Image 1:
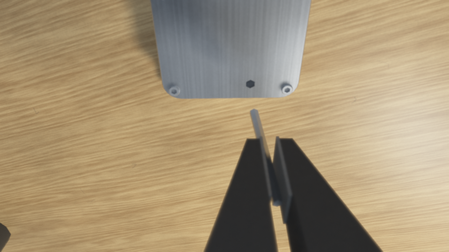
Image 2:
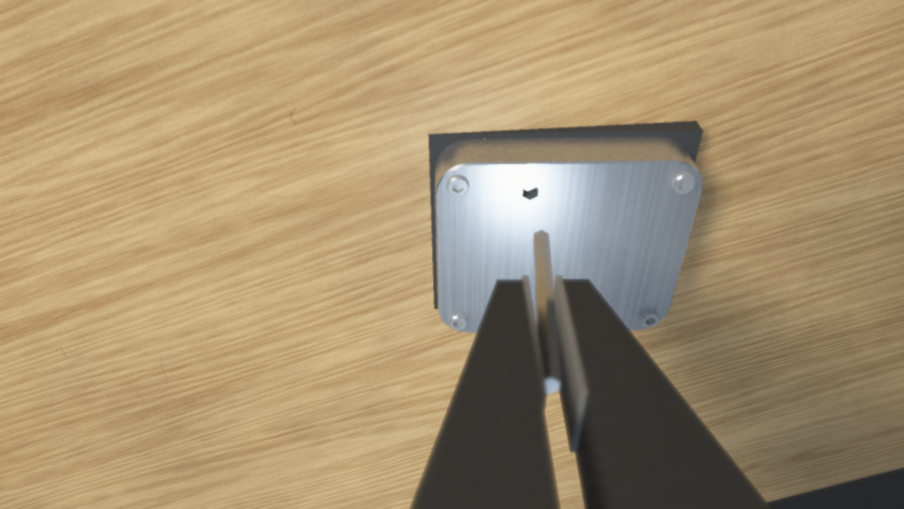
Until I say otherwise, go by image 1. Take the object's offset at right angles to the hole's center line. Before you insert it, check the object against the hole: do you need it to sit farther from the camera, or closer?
Closer
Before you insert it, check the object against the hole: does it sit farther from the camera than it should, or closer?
Farther
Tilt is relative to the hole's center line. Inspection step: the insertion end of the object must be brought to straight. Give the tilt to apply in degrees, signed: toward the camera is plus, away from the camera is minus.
-7.0°
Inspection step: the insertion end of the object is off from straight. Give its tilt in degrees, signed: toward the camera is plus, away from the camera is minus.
7.0°
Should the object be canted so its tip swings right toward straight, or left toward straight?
Right
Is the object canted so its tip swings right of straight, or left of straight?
Left
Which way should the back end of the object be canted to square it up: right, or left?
It should be canted left.
